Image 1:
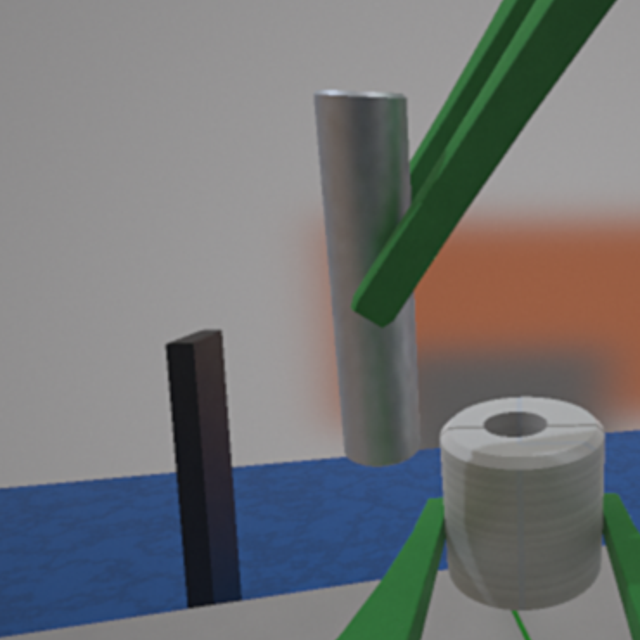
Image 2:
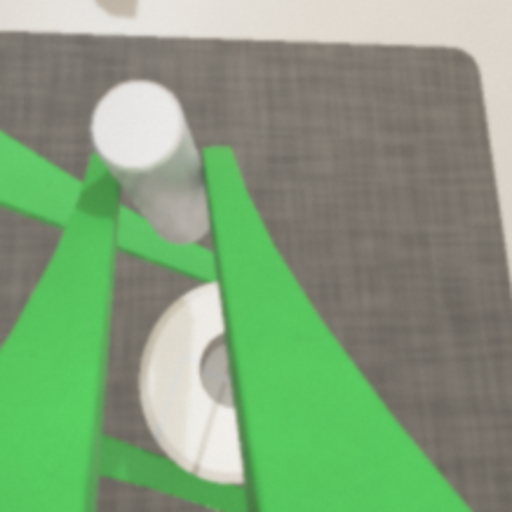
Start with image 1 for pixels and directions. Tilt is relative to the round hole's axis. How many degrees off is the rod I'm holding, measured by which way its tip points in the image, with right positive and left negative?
-2°
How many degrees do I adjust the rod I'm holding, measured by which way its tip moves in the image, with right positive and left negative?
2°
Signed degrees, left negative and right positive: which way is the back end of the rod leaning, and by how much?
+2°
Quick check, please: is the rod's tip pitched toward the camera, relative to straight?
No
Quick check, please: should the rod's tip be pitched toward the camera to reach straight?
Yes
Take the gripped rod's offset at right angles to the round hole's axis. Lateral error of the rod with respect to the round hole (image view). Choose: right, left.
Left
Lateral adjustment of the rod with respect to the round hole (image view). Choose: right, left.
Right
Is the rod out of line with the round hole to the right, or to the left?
left
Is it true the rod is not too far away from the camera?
Yes
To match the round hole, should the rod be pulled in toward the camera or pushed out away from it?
Pushed out
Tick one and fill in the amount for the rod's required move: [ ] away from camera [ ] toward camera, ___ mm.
Away from camera, 15.1 mm
